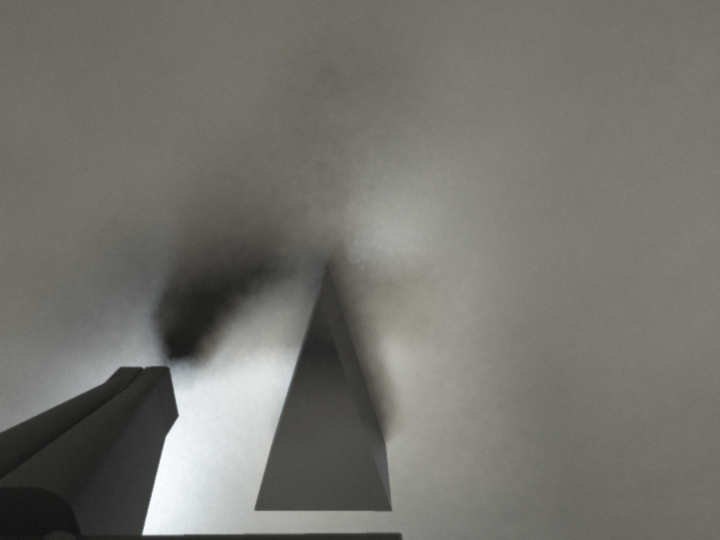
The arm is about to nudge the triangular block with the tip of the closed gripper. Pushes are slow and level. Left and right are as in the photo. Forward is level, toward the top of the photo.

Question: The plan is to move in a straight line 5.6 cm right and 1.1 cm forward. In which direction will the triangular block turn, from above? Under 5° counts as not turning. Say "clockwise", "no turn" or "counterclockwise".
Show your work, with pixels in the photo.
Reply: The push goes from [150, 391] to [344, 356].
In the photo, it goes mostly right.
The center of mass is at [325, 417]. Projected to the push's height, it's at [326, 409].
The push's line passes above the center of mass.
Pushing right, above the center of mass, turns it clockwise.
Answer: clockwise
